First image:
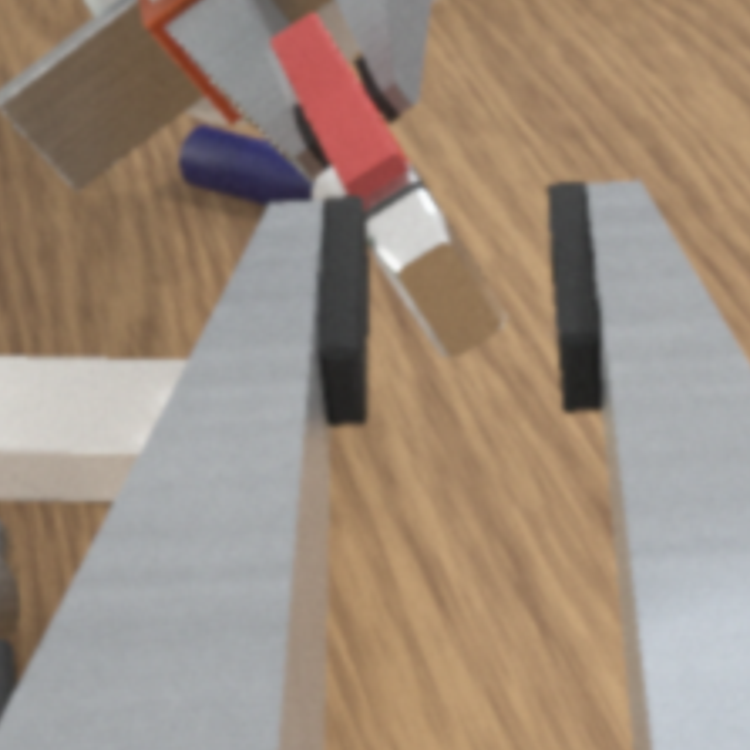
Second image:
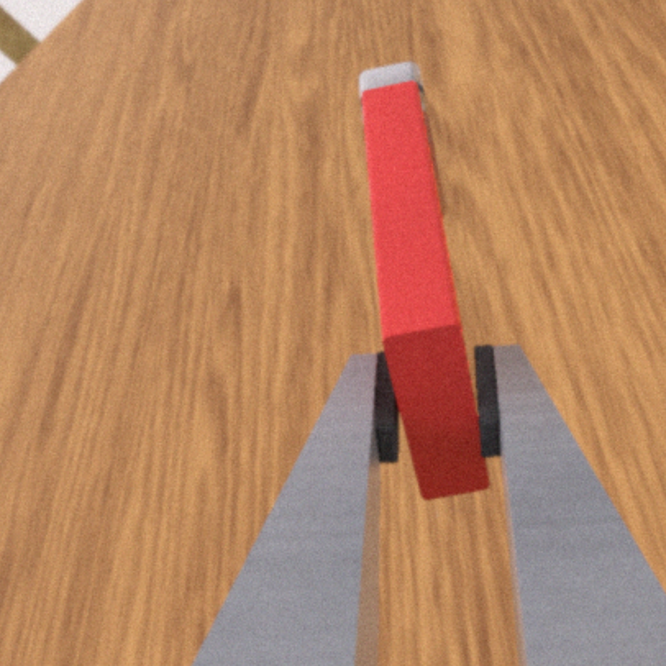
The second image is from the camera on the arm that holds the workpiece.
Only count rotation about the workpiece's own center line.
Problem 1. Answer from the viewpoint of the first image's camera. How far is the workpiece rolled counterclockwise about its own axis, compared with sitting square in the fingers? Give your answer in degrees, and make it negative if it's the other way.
-6
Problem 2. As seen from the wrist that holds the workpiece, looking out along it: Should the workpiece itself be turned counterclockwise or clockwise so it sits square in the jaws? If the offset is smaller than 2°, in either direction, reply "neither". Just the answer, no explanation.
clockwise
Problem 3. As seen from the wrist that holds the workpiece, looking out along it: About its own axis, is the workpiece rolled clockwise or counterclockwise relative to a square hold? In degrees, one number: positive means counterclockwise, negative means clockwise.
+6
